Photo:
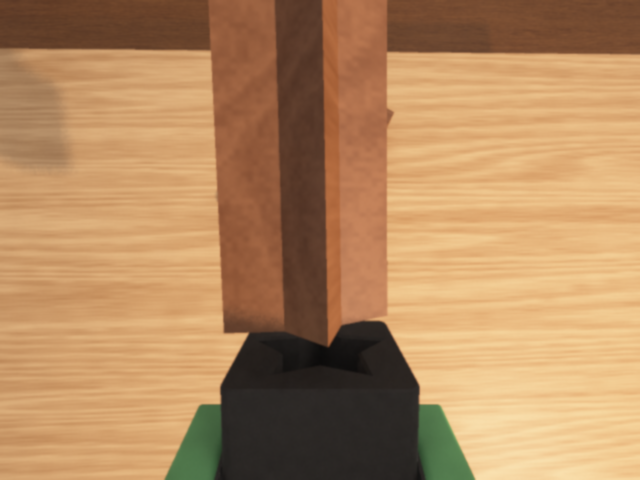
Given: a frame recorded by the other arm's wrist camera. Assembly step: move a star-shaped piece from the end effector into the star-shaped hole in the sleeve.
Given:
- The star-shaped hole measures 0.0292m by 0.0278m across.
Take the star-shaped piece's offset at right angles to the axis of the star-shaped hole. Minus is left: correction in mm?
3.1 mm
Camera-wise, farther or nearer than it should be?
Nearer
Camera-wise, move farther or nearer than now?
Farther
